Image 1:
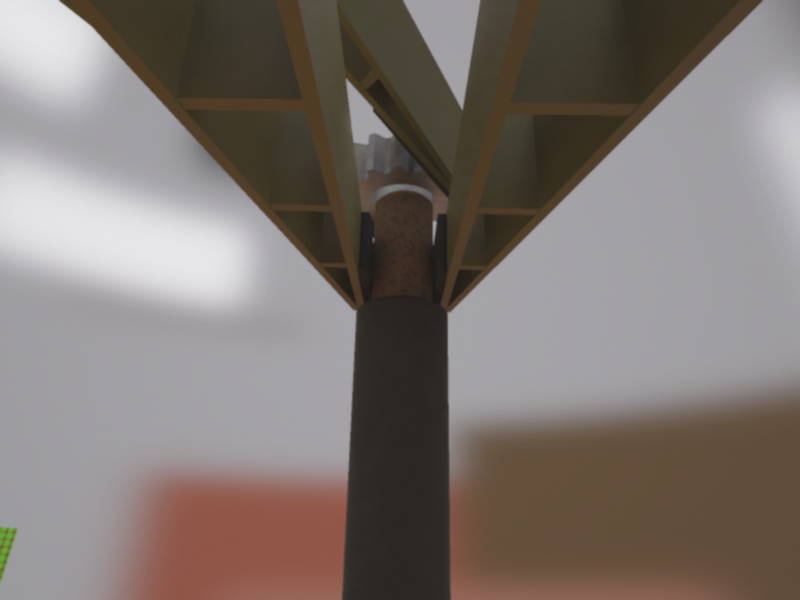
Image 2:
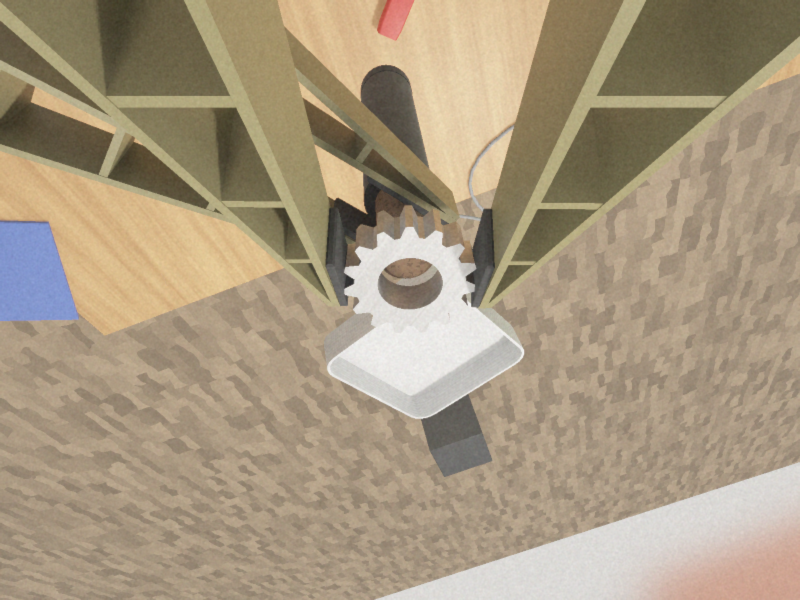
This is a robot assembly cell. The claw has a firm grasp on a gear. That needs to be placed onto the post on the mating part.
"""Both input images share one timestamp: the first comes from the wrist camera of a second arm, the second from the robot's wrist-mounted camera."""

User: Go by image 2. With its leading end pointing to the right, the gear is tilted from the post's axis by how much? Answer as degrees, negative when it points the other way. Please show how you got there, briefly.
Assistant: Leading end at (408, 261)
10 mm back along its center line: (410, 289)
If it were straight, that would be at (412, 289)
The difference has a component of 2.1 px to the left
At about 4.78 px/mm, that's 2.1 / 4.78 = 0.4 mm
Its back end leans asin(0.4 / 10) = 2° that way, so its leading end points to the right
So: 2
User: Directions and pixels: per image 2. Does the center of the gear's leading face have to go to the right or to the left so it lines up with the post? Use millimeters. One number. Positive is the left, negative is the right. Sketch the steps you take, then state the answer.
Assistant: Leading end at (408, 261), post at (407, 259)
Gap along the axis ≈ 0.8 mm
Pushed straight on, it lands at (408, 259)
Its miss has a component of 1.5 px to the right
Scale that way ≈ 4.44 px/mm
Offset = 1.5 / 4.44 = 0.3 mm
So: 0.3
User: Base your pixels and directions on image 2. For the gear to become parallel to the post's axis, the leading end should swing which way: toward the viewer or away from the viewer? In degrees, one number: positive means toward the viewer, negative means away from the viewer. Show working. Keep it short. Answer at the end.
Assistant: If it were straight, the gear would be seen about 37° from end-on
It's seen about 35° from end-on
Its back end leans 37 - 35 = 2° toward the viewer, so its leading end points away from the viewer
So: 2
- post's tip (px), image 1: (404, 202)
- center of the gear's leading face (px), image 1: (403, 199)
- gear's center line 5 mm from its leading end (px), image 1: (403, 179)
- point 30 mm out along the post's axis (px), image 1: (406, 93)
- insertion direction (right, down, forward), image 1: [-0.02, 0.94, -0.33]
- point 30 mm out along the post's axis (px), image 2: (419, 357)
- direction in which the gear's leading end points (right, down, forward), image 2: [-0.01, -0.64, 0.77]
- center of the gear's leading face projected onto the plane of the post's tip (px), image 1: (403, 202)
